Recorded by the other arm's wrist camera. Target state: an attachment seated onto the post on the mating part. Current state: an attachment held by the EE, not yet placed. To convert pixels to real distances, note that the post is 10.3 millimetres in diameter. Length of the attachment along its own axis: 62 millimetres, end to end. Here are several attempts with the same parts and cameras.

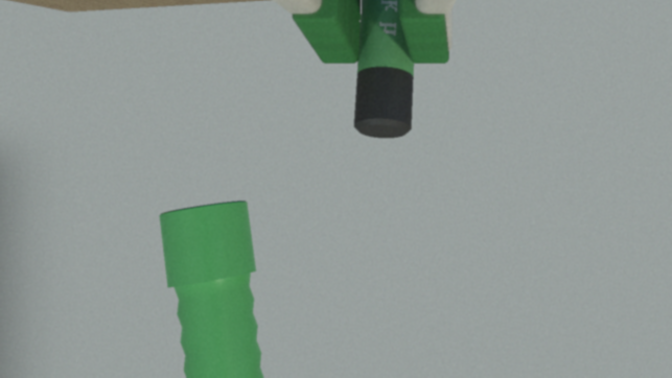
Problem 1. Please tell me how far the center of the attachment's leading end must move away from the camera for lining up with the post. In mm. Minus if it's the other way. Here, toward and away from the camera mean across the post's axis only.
-13

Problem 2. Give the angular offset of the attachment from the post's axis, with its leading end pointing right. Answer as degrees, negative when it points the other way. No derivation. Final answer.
-13

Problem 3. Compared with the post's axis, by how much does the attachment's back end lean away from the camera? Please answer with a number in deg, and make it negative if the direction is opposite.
+8

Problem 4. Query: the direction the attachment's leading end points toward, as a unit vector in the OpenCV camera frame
[-0.17, -0.98, 0.12]

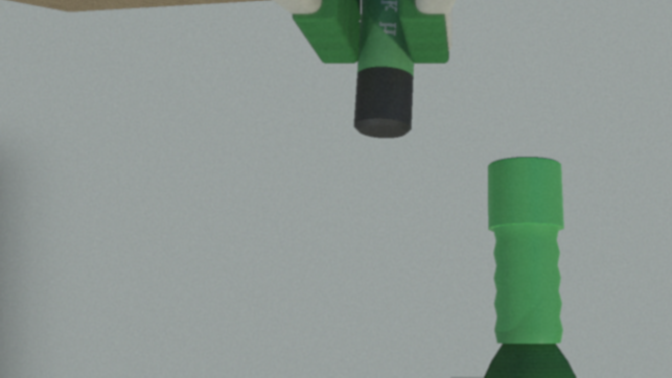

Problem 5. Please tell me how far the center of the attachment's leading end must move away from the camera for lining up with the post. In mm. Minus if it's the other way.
-18

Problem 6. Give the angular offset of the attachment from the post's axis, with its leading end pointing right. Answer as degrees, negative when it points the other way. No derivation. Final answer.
-1

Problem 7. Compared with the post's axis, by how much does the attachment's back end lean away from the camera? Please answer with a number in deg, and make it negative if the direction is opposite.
+1

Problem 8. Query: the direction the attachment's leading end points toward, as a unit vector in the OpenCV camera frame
[0.00, -0.96, 0.29]

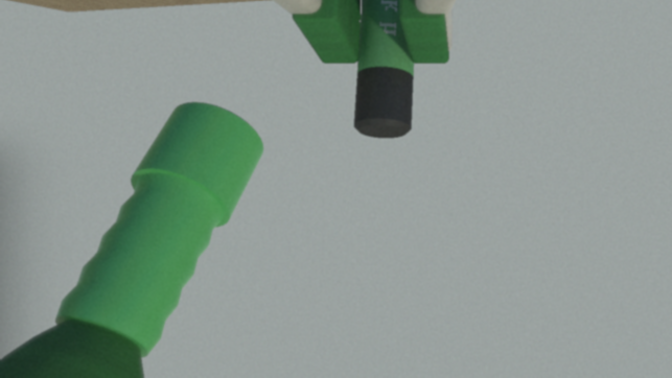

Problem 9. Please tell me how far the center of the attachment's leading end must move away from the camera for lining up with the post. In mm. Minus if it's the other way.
+8

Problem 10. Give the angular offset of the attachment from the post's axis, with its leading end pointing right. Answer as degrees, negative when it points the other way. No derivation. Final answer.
+17

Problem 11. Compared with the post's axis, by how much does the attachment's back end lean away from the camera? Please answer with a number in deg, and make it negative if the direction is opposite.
-19

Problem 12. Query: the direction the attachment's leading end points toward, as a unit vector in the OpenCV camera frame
[0.21, -0.75, 0.62]

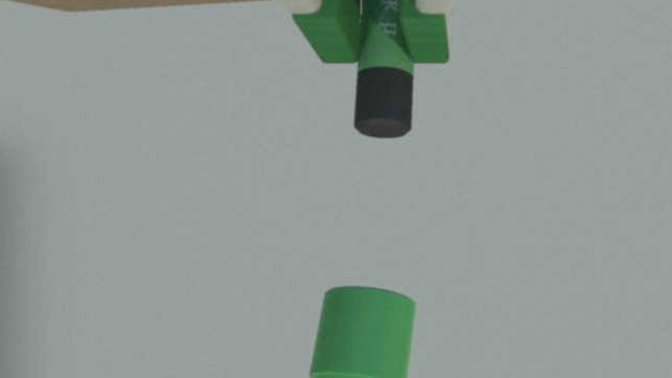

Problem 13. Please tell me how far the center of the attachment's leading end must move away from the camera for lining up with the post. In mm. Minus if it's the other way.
+2

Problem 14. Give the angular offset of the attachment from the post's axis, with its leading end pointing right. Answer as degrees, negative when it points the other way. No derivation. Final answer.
+6

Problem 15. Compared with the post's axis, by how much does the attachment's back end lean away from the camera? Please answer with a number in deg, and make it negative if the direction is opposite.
-10

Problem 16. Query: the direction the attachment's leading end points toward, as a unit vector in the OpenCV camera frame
[0.09, -0.88, 0.48]
